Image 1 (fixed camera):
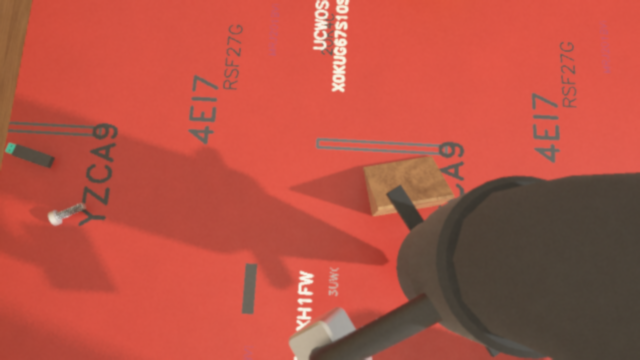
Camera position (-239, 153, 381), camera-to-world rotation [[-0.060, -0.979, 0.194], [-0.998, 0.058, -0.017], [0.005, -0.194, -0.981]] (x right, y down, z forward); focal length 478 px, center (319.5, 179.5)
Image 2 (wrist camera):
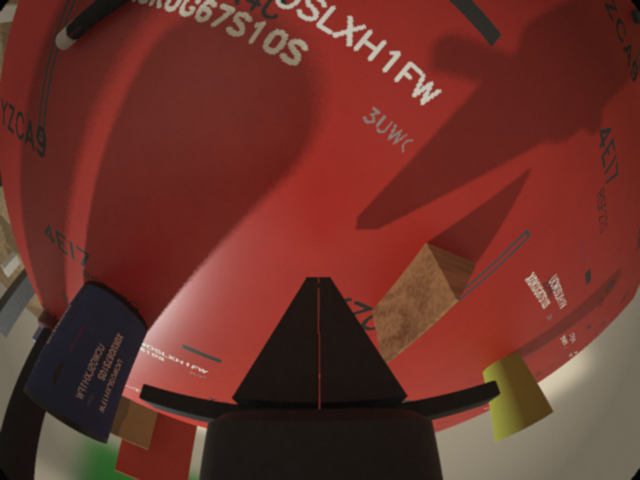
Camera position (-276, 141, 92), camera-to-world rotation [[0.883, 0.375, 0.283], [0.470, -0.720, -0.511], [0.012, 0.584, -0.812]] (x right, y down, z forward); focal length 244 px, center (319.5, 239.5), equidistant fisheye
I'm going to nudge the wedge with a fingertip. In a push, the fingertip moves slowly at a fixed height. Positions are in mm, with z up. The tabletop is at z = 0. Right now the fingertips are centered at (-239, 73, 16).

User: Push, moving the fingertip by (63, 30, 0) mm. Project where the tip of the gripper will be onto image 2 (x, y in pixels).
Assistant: (456, 280)

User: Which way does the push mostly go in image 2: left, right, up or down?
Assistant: right

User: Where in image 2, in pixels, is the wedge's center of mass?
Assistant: (422, 303)

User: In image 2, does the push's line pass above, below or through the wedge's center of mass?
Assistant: Above it

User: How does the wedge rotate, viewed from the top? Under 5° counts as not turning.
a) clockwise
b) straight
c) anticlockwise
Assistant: a

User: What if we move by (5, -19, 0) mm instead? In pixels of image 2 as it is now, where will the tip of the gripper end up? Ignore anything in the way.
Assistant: (310, 307)

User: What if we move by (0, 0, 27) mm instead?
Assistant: (318, 332)

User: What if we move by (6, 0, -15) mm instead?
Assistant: (328, 263)
